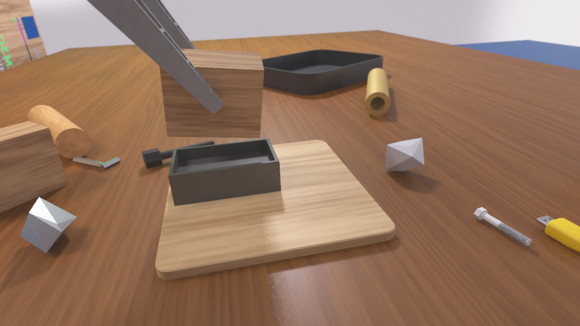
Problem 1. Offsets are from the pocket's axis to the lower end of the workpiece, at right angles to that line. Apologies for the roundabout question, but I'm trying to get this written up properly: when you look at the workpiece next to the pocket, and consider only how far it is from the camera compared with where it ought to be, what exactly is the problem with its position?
It's too far from the camera
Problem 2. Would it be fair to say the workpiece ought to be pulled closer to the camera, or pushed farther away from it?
pulled
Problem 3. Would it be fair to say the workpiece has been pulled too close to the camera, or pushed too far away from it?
pushed
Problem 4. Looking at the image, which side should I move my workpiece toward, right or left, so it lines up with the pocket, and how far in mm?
Right, 2.7 mm
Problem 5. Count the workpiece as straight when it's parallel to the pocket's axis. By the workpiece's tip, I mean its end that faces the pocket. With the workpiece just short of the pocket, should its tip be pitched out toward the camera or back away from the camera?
Out toward the camera
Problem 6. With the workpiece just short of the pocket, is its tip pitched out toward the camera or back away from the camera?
Back away from the camera
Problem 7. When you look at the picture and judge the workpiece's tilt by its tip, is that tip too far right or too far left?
The tip is too far left.
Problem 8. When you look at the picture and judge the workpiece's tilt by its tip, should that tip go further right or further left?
The tip should go further right.
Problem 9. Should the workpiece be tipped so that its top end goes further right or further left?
left
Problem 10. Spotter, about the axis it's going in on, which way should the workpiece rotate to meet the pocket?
Counterclockwise
